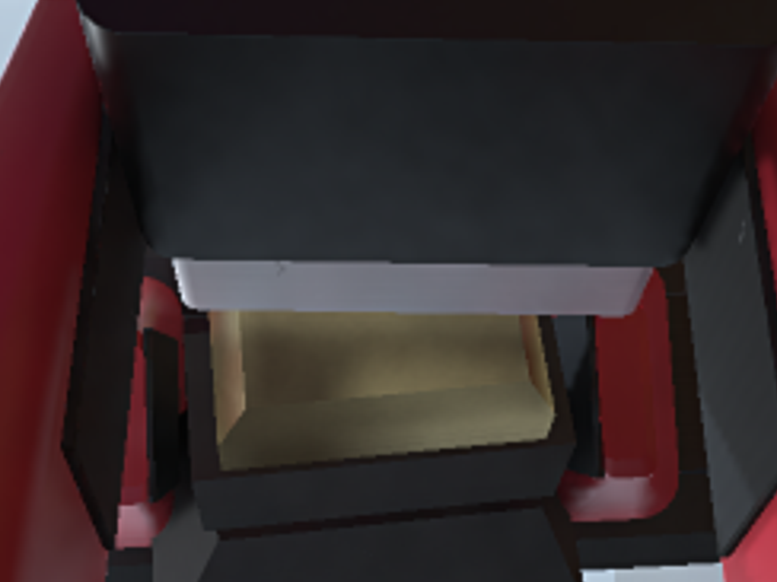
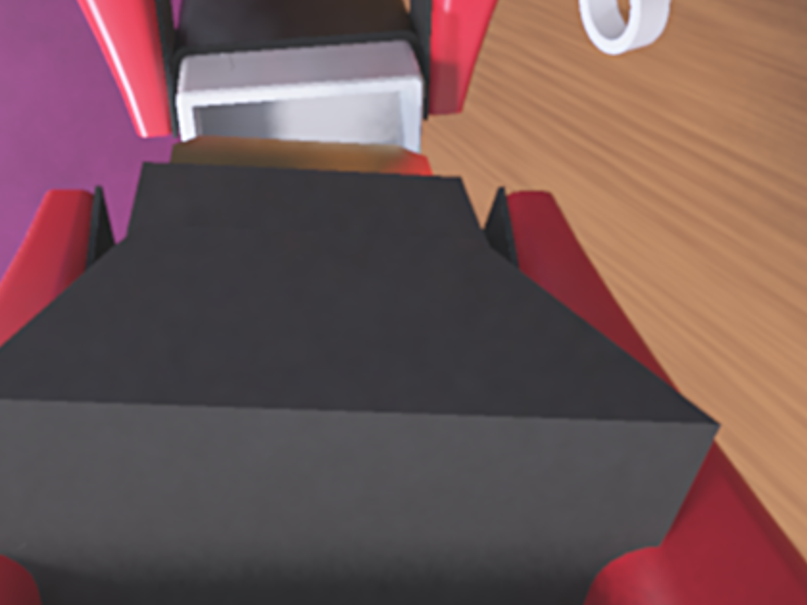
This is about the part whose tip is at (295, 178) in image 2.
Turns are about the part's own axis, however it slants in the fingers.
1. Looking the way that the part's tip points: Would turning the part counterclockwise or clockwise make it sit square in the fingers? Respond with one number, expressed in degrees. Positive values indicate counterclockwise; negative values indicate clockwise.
3
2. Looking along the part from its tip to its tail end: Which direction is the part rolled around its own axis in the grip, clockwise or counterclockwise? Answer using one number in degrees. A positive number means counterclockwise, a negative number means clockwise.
3
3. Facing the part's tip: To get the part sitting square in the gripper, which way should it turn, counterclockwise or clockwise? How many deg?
3 deg clockwise
